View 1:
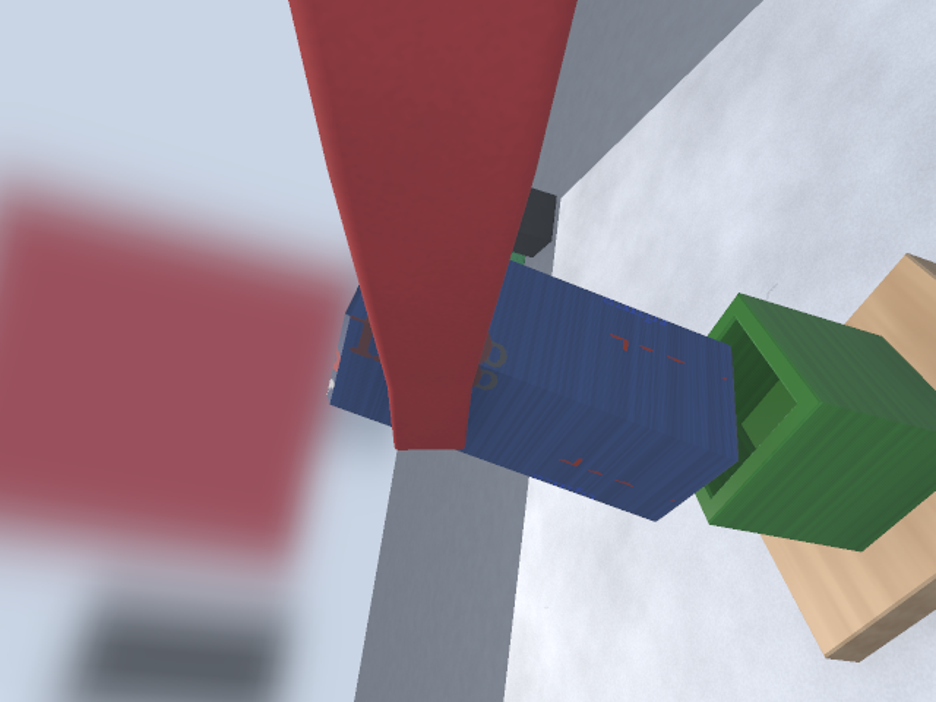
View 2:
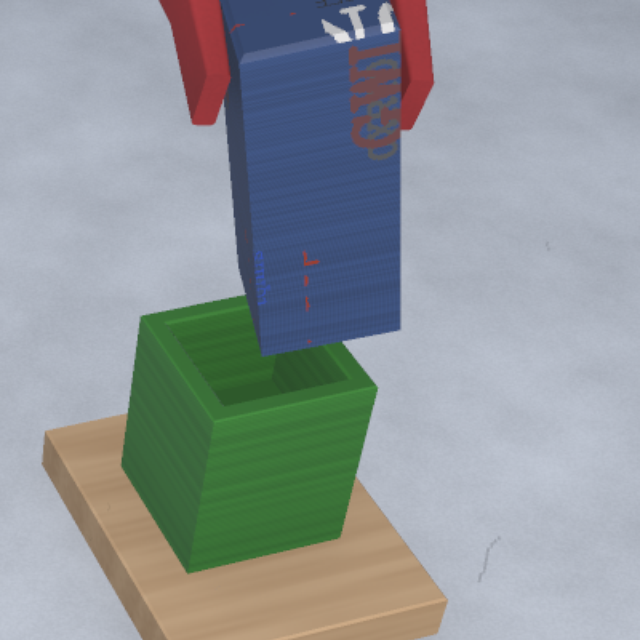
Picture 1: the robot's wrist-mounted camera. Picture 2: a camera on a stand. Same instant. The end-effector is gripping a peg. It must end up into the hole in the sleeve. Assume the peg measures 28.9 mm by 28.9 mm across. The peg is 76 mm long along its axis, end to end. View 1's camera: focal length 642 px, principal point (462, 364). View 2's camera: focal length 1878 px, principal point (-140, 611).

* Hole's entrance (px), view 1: (723, 405)
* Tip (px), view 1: (697, 437)
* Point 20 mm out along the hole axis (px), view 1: (648, 387)
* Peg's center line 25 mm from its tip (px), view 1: (589, 396)
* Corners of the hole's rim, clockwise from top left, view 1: (734, 318), (794, 402), (711, 495), (668, 407)
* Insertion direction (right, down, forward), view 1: [0.94, 0.22, 0.28]
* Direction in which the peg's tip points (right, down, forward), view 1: [0.93, 0.35, 0.08]
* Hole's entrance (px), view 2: (257, 349)
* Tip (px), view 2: (317, 301)
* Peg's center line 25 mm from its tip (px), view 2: (313, 211)
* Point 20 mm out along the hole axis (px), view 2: (271, 274)
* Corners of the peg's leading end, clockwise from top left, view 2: (245, 273), (366, 249), (393, 331), (267, 355)
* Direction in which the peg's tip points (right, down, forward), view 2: [0.22, 0.61, 0.76]
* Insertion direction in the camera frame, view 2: [0.00, 0.69, 0.72]
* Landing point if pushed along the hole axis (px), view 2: (308, 343)
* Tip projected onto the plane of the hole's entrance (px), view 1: (740, 446)

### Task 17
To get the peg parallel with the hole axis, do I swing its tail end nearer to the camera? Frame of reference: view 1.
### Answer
Yes

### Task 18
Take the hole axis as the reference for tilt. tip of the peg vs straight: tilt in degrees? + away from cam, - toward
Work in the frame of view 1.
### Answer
-11°

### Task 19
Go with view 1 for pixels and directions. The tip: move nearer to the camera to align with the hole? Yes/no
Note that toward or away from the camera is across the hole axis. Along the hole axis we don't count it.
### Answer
No

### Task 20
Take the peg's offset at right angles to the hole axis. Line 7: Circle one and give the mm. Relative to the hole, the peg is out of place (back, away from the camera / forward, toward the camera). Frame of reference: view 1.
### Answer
Forward, toward the camera, 9 mm

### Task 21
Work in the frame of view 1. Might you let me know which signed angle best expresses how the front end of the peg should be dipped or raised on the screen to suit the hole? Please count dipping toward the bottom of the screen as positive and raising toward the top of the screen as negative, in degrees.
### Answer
-7°

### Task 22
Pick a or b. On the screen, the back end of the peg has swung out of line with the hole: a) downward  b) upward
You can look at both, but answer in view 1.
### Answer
b

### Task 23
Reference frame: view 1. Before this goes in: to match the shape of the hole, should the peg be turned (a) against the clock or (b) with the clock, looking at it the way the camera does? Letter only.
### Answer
a

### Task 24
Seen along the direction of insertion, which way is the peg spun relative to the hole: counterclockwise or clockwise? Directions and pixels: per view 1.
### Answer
It's spun clockwise.

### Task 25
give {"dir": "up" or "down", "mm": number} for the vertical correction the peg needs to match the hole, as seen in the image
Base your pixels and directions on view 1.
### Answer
{"dir": "up", "mm": 8}
